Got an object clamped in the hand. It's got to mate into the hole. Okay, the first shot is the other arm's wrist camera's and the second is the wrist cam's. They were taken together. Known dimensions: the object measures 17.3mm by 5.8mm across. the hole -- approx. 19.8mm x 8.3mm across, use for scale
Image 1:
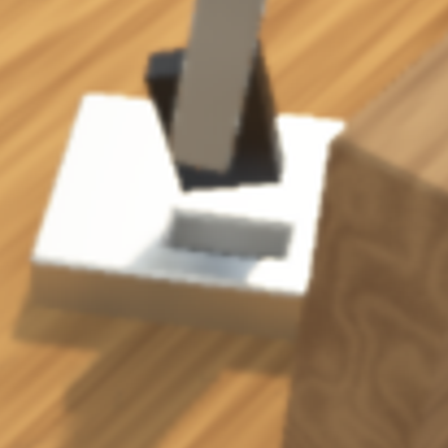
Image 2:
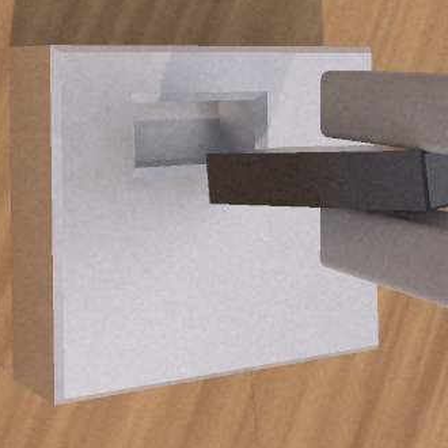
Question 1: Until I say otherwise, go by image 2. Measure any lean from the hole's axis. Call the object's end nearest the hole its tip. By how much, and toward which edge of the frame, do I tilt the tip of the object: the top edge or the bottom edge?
7° toward the top edge
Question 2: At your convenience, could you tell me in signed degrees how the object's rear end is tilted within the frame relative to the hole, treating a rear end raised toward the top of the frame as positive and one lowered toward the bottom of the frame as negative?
+7°
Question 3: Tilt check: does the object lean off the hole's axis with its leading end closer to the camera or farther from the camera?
closer
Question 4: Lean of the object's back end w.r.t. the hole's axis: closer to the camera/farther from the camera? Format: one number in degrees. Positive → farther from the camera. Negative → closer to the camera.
15
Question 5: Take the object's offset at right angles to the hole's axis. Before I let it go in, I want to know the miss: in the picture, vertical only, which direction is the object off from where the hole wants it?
Down
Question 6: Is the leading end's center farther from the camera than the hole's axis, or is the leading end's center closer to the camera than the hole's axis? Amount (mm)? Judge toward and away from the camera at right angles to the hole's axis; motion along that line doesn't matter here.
farther, 0.9 mm
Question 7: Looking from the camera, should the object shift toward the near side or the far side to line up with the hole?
Near side
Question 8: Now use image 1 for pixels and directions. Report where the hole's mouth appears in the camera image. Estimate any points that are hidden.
(229, 233)
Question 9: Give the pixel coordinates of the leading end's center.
(234, 179)
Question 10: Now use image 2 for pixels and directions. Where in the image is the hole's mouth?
(202, 133)
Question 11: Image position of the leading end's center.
(247, 173)
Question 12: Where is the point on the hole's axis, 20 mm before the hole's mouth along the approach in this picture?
(327, 144)
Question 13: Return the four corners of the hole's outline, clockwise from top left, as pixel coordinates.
(139, 102), (260, 99), (262, 161), (140, 168)
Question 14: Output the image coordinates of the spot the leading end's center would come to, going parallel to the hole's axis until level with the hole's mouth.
(205, 168)
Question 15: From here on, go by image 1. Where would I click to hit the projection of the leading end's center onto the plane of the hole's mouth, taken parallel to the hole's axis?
(231, 215)
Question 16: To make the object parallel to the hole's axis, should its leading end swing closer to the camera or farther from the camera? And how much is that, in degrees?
closer, 3°
